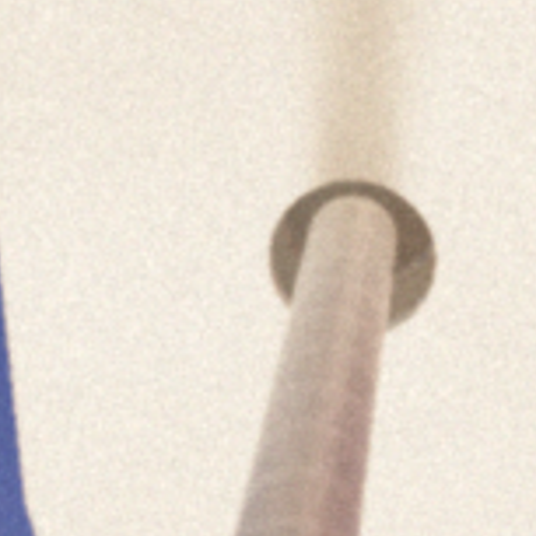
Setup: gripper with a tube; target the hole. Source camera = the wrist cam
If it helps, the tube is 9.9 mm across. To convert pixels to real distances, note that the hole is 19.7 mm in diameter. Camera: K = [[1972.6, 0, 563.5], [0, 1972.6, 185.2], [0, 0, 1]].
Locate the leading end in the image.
[353, 237]
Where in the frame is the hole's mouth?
[352, 260]
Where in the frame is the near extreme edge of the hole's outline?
[367, 181]
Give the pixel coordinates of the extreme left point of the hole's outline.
[268, 245]
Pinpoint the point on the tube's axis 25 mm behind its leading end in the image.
[338, 317]
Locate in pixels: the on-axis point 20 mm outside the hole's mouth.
[341, 324]
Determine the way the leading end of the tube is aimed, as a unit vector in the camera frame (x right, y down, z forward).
[-0.04, -0.30, 0.95]
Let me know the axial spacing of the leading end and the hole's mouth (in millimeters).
2.0 mm
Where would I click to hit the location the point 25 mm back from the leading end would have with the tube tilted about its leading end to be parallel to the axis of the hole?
[338, 318]
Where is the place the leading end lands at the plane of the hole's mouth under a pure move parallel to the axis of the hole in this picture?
[354, 231]
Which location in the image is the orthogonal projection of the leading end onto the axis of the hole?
[351, 266]
